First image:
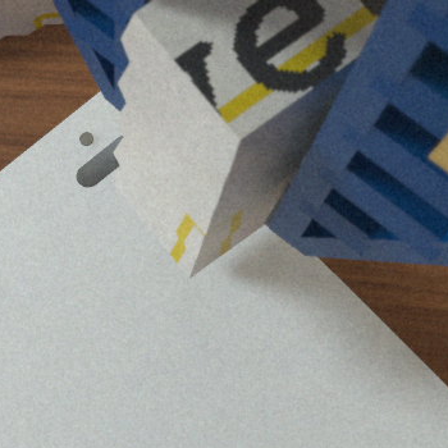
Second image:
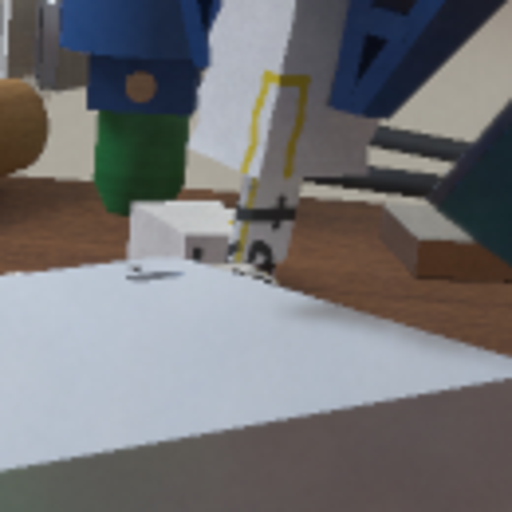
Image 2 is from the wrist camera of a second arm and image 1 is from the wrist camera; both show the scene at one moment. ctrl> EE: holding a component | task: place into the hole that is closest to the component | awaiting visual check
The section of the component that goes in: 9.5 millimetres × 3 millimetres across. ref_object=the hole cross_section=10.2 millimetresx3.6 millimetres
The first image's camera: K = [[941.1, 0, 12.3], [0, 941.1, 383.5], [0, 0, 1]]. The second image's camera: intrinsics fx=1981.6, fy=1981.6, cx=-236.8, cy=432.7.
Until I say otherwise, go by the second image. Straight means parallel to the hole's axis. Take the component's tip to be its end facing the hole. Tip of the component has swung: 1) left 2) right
1
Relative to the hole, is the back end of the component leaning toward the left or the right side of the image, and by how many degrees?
Toward the right side, 6 degrees
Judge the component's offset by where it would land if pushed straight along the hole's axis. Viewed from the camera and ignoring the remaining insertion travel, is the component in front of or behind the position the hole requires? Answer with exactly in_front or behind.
in_front
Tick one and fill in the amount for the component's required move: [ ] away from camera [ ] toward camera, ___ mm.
Away from camera, 12.1 mm
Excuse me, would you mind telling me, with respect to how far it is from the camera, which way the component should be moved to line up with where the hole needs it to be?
Farther from the camera
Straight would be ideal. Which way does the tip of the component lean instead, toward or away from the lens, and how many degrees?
Away from the lens, 4°
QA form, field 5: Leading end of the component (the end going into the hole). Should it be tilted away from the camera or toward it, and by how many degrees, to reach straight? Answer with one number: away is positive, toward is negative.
-4°
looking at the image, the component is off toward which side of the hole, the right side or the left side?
the right side
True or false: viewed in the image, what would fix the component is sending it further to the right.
False
